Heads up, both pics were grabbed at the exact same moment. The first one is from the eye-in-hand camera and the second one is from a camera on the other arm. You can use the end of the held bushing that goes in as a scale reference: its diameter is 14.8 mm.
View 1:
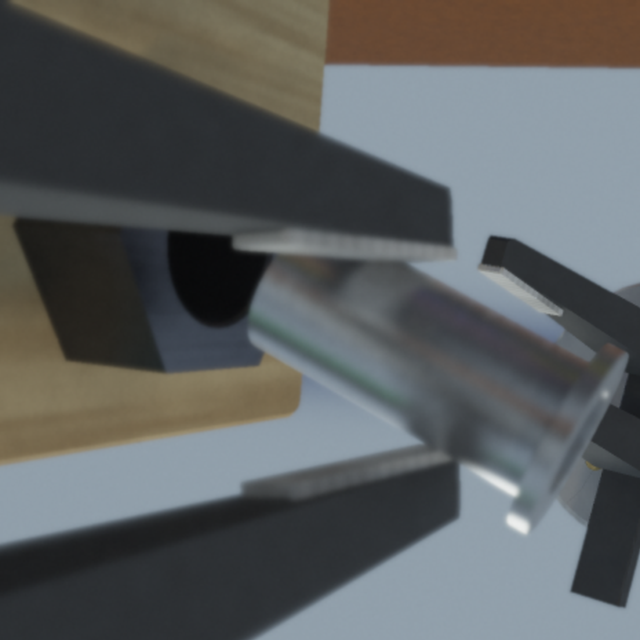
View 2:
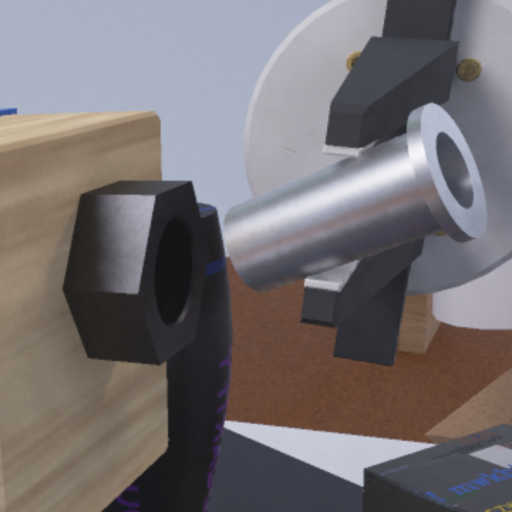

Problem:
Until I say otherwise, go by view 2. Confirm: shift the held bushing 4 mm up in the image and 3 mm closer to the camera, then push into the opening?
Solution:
Not yet. That move goes the wrong way. Swing the held bushing's back end 21° down in the image and 12° farther from the camera, pivoting on its tip. Move the held bushing 4 mm down in the image and 3 mm closer to the camera. Then guide it straight in.
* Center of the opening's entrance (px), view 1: [224, 243]
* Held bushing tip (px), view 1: [294, 284]
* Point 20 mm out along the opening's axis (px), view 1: [389, 257]
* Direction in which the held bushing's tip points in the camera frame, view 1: [-0.87, -0.47, 0.15]
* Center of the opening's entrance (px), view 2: [176, 271]
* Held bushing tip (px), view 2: [250, 248]
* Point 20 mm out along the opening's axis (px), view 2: [298, 277]
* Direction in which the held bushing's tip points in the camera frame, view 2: [-0.70, 0.26, 0.66]
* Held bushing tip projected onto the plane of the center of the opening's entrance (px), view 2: [183, 246]
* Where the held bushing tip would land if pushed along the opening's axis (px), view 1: [201, 275]
